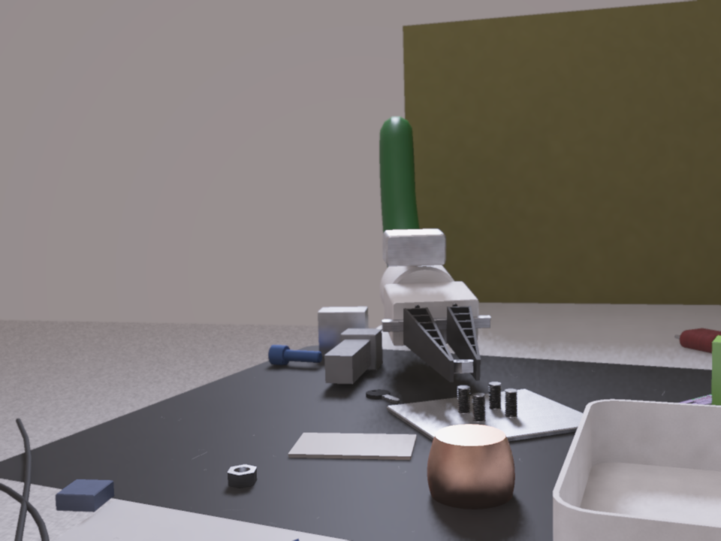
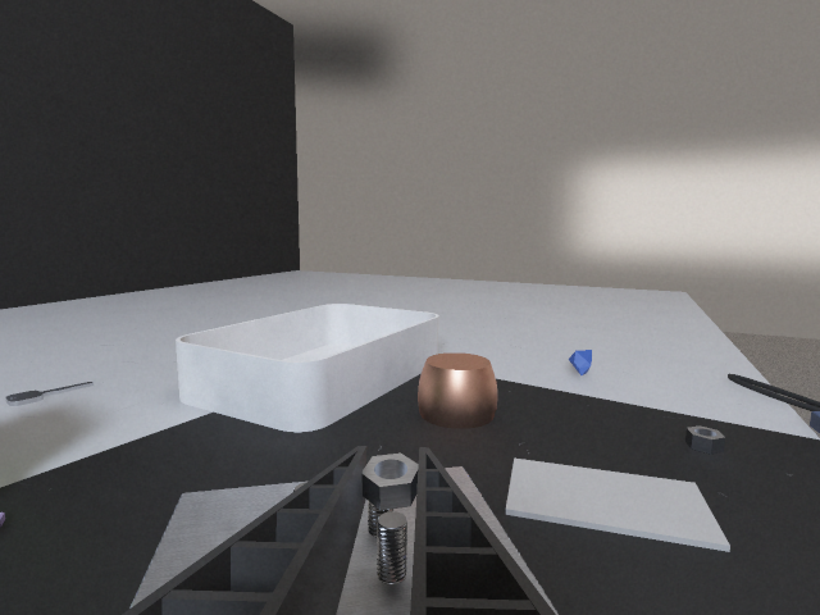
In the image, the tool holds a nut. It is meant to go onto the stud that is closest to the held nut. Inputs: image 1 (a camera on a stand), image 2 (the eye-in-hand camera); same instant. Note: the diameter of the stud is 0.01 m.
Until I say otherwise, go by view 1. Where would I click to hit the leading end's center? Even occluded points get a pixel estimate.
(462, 372)

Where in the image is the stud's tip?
(463, 387)

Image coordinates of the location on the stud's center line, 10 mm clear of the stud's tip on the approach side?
(463, 374)

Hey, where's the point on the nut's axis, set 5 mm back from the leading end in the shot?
(462, 365)

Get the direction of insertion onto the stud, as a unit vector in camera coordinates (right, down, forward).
[0.03, 0.99, 0.10]

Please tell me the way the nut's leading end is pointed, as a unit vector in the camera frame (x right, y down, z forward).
[0.04, 1.00, -0.02]

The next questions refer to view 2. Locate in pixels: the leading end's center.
(391, 492)

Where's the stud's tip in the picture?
(392, 519)

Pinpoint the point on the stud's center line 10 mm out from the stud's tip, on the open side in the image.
(392, 491)

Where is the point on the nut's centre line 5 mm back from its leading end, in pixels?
(391, 478)

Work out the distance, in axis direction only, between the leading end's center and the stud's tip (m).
0.0111

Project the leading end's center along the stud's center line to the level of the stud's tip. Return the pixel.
(391, 524)

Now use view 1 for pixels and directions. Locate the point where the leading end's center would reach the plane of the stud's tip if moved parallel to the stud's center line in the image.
(463, 386)

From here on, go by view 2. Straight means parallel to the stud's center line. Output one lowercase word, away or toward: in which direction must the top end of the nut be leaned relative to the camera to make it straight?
away

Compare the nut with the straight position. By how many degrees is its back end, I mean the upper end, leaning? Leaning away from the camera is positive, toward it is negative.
-6.6°

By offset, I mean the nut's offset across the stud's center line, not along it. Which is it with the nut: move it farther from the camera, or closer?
Move it farther from the camera, 2.7 mm.

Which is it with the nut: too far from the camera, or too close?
Too close to the camera, 2.7 mm.
